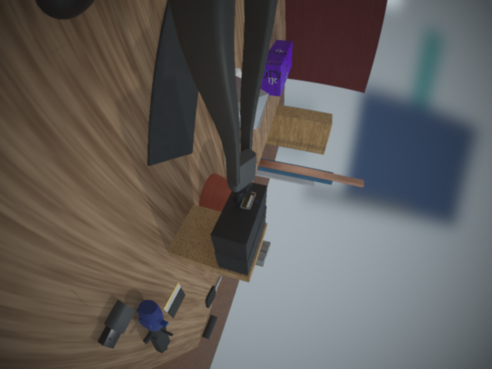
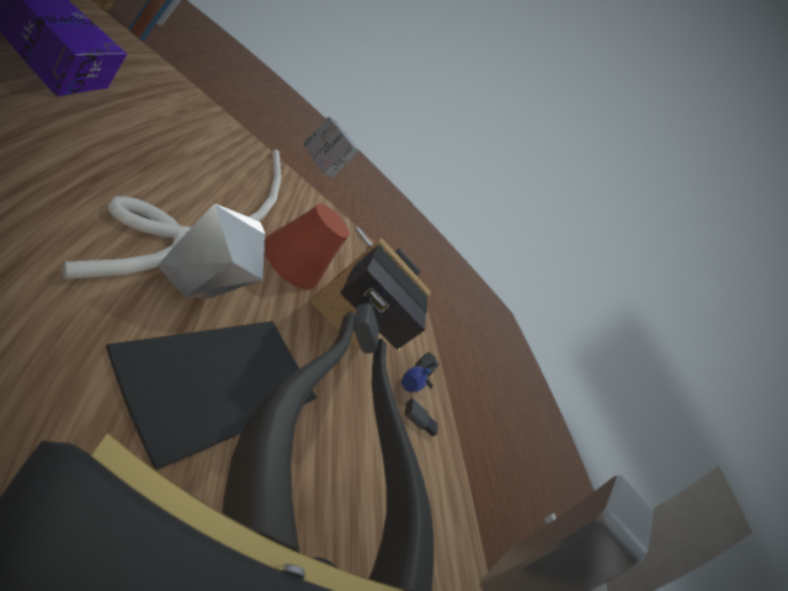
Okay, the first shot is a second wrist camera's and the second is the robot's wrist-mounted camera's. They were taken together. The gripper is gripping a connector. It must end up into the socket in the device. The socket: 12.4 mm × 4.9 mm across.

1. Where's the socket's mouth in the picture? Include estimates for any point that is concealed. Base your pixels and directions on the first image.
[248, 200]
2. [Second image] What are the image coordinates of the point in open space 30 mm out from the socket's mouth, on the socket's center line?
[366, 330]
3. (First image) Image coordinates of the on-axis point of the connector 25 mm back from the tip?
[241, 165]
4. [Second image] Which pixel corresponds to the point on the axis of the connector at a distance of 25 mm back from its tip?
[366, 333]
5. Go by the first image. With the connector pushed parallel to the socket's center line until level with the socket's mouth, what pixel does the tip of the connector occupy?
[241, 198]
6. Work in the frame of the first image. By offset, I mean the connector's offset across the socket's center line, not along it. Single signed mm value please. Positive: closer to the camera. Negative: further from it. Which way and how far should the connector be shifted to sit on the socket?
1
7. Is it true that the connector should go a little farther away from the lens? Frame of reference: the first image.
No
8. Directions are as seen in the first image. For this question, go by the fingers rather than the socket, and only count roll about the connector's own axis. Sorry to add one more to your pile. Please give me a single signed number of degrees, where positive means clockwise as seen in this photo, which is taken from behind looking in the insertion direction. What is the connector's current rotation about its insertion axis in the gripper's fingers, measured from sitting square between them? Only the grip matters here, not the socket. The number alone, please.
27
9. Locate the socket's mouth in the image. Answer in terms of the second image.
[376, 300]
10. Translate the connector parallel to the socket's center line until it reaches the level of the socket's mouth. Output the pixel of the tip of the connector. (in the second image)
[370, 304]
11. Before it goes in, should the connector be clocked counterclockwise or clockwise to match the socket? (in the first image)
counterclockwise
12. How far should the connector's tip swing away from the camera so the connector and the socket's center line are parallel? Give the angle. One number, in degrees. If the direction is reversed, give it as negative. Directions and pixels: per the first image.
-5
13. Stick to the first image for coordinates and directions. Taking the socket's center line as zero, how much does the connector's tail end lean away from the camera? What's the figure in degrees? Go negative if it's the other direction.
-5
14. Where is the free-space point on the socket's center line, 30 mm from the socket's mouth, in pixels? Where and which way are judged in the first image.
[247, 159]
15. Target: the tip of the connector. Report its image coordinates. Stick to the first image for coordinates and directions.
[241, 195]
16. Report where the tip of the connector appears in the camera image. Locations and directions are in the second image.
[369, 306]
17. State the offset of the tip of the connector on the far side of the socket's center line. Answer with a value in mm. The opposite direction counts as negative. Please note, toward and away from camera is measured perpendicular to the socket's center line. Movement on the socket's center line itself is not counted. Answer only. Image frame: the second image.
3
